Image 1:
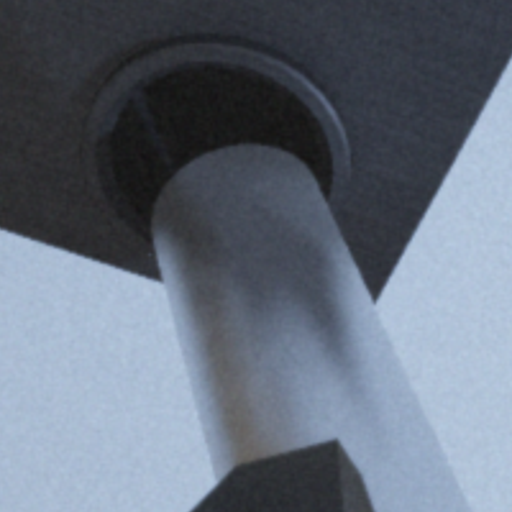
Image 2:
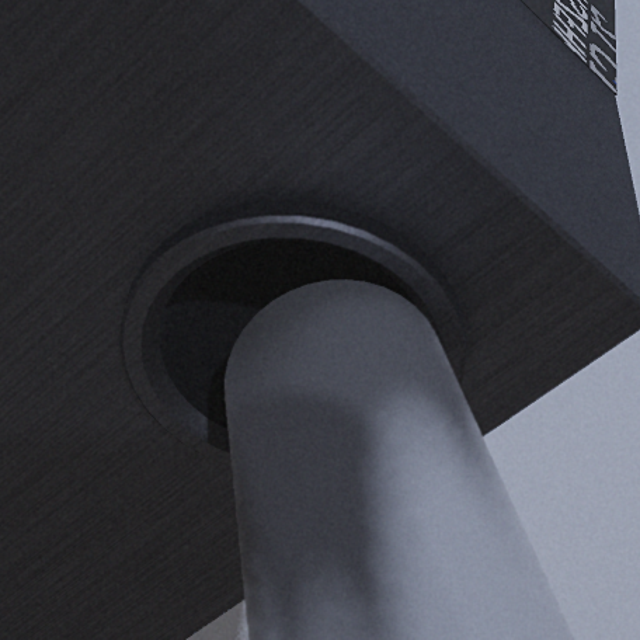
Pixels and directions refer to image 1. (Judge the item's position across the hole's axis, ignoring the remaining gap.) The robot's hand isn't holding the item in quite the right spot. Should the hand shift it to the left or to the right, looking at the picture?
It should shift it to the left.
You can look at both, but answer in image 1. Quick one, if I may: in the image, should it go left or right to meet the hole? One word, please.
left
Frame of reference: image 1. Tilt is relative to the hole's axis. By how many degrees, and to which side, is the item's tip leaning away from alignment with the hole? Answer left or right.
19 degrees, left
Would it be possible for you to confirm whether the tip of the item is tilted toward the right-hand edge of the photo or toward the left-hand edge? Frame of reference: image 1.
It is tilted toward the left-hand edge.
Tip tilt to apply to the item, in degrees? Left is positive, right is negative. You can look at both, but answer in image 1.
-19°
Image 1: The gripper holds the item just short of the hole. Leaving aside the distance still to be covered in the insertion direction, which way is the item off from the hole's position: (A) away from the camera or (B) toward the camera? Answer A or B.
A
